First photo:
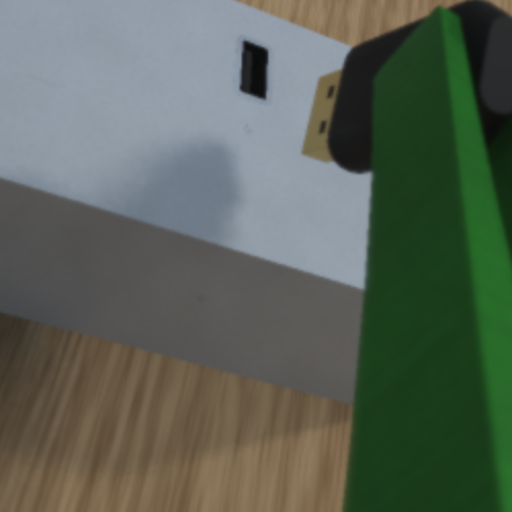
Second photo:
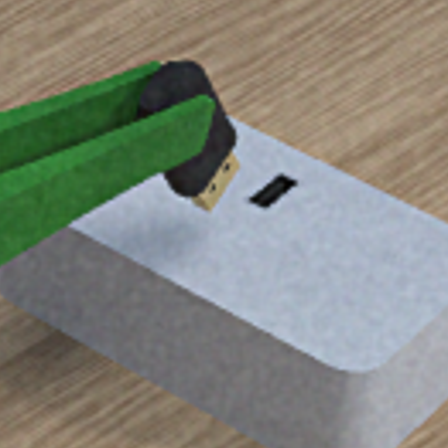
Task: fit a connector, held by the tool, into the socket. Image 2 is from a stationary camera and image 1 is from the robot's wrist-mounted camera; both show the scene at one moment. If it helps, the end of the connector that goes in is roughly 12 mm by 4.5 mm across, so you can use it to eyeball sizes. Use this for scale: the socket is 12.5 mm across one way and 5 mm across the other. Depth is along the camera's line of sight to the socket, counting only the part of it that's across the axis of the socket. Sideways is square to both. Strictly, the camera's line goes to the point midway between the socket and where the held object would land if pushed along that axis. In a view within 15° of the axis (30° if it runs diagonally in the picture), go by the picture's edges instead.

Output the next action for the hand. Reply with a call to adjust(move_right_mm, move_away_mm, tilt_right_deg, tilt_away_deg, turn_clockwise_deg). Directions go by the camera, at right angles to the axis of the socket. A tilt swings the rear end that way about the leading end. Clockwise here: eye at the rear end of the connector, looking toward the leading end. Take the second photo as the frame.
adjust(11.9, 22.8, 15, 26, 1)
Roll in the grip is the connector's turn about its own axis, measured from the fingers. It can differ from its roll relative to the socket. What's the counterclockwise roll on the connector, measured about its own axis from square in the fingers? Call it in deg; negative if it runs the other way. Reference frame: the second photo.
+10
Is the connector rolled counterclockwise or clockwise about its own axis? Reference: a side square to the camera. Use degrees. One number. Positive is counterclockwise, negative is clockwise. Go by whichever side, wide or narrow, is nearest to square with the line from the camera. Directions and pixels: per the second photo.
+31
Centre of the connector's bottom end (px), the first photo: (322, 119)
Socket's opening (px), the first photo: (254, 69)
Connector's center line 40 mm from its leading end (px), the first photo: (477, 72)
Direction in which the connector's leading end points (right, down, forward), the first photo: [-0.46, 0.21, 0.86]
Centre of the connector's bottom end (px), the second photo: (217, 185)
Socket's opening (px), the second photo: (273, 191)
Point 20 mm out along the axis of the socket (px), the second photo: (279, 119)
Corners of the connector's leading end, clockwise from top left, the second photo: (223, 157), (241, 166), (210, 213), (193, 204)
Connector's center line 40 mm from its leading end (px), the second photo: (169, 98)
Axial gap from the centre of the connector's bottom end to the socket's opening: 19.0 mm
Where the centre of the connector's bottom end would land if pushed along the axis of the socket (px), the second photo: (212, 254)
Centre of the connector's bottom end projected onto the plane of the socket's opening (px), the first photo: (263, 191)
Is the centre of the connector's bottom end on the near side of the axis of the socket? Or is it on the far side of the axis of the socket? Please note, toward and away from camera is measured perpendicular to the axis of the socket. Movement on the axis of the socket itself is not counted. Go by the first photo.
Near side
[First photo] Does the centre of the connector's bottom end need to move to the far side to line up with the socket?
Yes
